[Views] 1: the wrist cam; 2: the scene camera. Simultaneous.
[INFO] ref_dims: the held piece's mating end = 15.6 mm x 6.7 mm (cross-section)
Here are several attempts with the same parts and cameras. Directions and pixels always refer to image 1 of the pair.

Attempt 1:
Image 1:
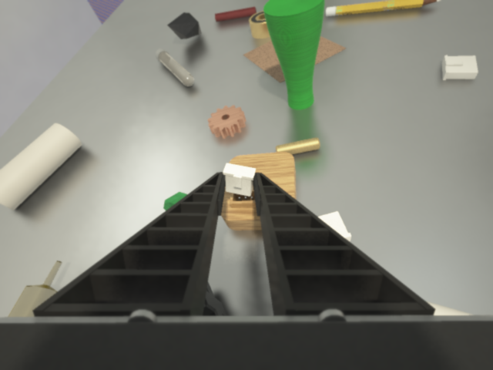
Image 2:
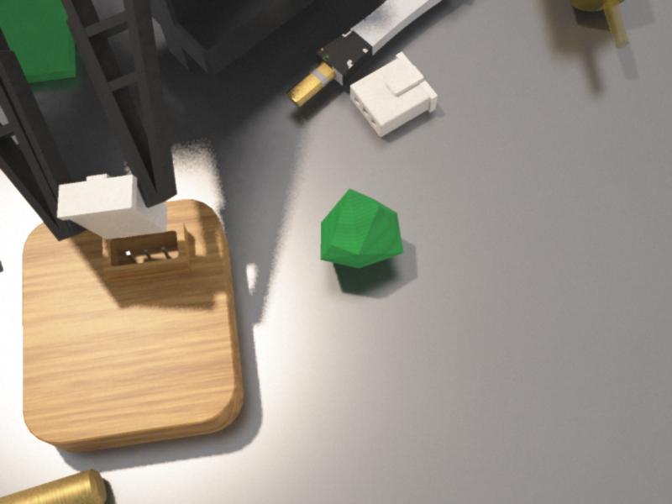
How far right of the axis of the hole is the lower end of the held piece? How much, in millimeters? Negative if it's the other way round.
-1.8
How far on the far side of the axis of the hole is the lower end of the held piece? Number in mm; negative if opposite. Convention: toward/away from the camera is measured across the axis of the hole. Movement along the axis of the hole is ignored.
-1.6
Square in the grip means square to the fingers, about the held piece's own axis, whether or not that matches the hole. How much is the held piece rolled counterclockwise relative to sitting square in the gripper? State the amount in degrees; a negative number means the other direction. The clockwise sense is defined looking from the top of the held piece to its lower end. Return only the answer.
-13
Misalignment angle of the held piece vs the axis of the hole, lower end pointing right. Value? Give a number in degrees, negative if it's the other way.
-14
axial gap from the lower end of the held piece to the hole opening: 10.3 mm

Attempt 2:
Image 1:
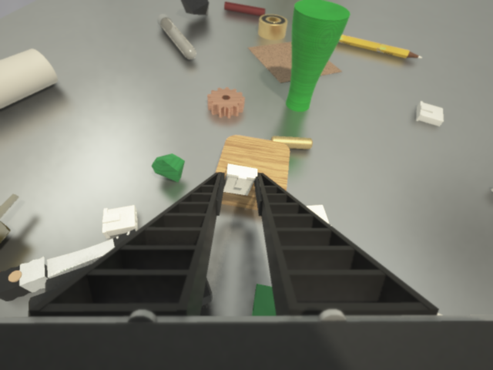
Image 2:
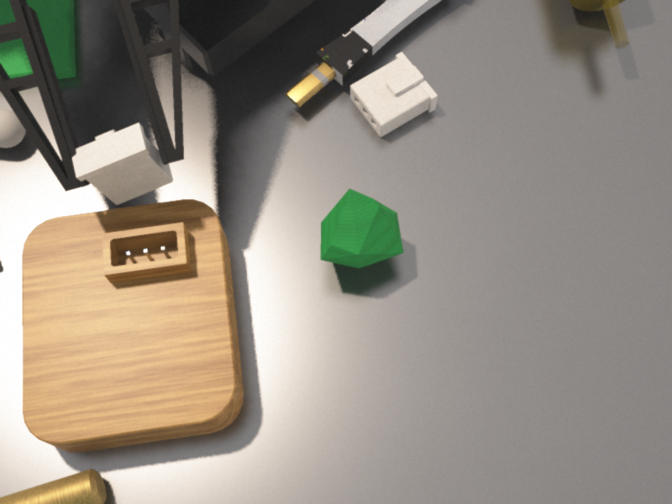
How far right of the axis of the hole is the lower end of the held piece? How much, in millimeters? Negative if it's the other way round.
-3.0
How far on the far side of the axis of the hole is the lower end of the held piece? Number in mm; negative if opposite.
-16.4
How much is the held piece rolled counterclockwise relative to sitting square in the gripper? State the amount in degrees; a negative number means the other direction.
0
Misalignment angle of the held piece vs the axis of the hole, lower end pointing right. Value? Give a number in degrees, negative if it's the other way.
-11
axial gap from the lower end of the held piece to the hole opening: 1.8 mm

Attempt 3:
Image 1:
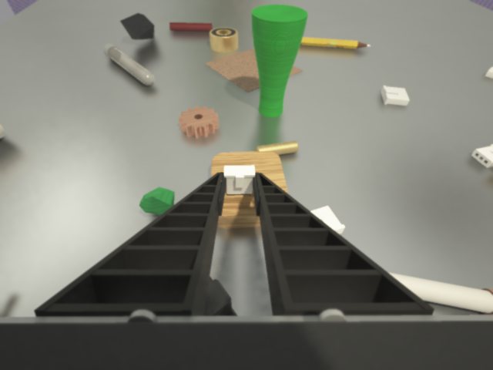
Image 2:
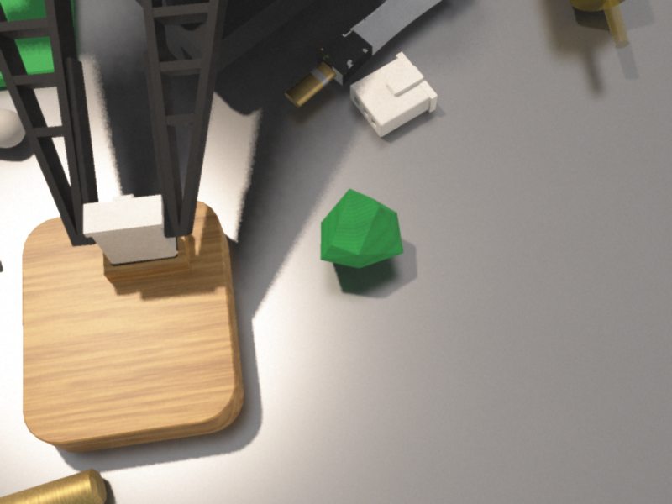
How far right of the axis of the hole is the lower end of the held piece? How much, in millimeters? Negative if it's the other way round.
0.0
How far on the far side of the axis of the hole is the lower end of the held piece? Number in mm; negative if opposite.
0.0
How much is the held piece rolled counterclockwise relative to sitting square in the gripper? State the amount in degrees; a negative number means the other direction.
2
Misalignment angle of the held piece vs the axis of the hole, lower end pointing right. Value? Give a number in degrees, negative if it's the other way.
-1
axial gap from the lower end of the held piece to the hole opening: 0.4 mm

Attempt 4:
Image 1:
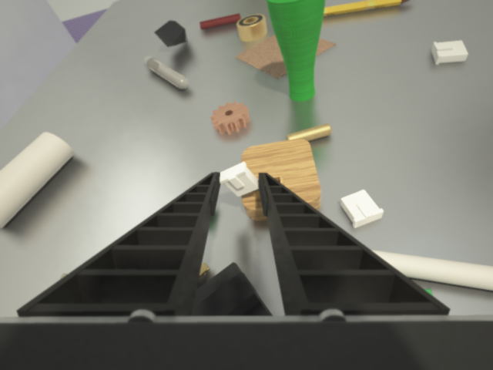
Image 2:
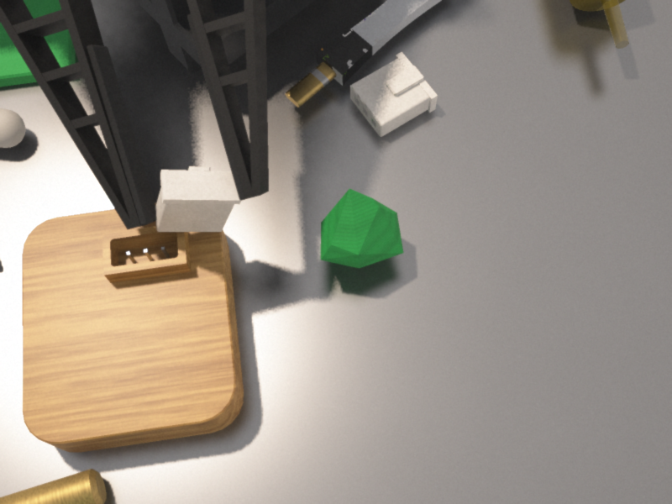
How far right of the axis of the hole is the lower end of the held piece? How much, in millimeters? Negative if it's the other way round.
-12.3
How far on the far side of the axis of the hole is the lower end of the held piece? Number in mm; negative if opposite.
-2.3
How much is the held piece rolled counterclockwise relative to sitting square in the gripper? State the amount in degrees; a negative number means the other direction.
0
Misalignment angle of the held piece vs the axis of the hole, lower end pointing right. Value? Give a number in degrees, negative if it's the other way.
19
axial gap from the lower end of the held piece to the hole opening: 2.7 mm

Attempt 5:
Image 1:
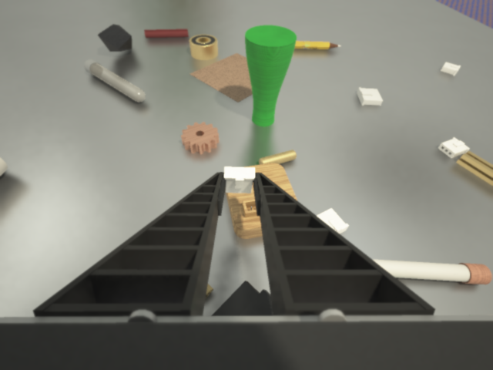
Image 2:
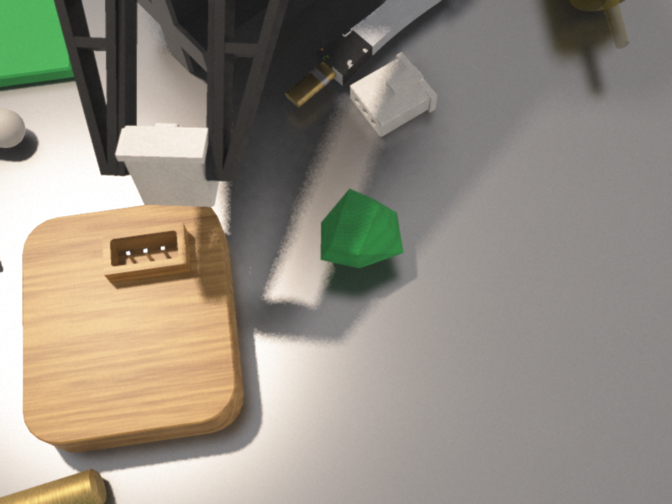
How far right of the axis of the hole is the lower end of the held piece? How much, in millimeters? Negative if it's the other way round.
-12.9
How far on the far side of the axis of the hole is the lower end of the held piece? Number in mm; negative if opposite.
-4.8
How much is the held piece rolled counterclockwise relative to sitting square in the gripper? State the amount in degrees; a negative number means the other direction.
0
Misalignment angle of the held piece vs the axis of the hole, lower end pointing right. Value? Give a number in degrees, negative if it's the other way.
-2
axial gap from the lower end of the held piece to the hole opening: 23.3 mm
